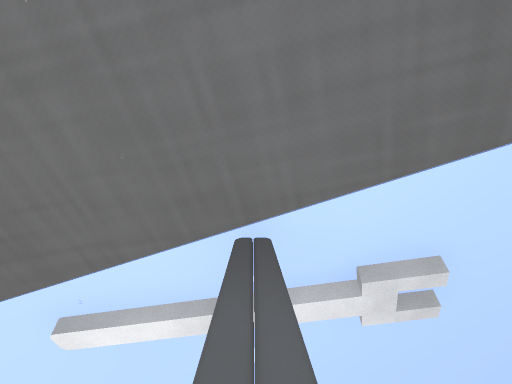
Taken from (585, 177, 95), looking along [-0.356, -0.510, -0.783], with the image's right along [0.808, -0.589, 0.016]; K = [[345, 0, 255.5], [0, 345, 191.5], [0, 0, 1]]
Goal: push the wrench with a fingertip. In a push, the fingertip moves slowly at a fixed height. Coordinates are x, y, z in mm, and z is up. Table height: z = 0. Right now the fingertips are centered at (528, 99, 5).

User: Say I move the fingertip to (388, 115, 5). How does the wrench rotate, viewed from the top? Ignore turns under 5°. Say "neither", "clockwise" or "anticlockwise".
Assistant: neither

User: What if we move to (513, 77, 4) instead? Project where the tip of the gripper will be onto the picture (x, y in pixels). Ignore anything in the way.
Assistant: (253, 284)

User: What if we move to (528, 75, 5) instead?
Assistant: (287, 275)
